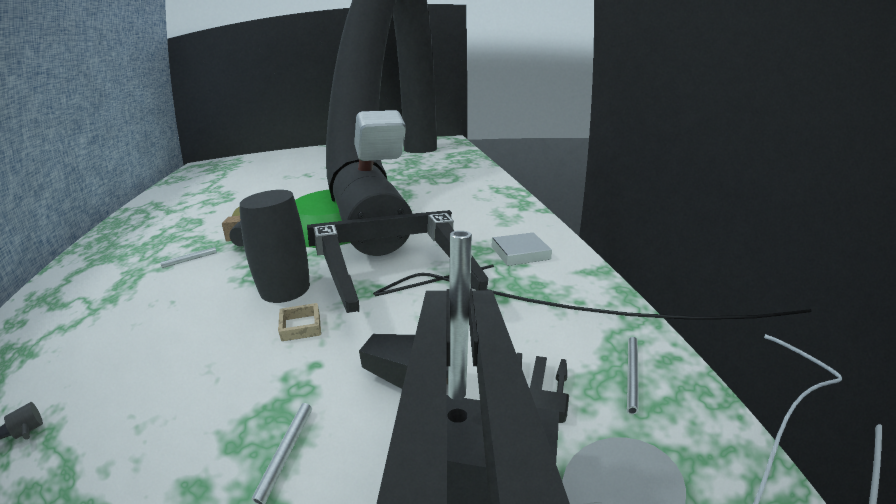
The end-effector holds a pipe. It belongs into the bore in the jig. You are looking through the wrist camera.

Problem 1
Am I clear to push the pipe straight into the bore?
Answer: Yes. It's lined up and straight, so slide it straight in.
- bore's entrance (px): (457, 415)
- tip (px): (457, 394)
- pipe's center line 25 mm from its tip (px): (458, 339)
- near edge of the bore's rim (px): (457, 422)
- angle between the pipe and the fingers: 90 degrees
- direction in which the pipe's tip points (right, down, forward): [0.00, 0.93, 0.36]
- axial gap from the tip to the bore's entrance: 0.011 m
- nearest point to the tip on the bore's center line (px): (458, 394)
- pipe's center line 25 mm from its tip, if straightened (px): (458, 339)
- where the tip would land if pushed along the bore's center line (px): (456, 415)
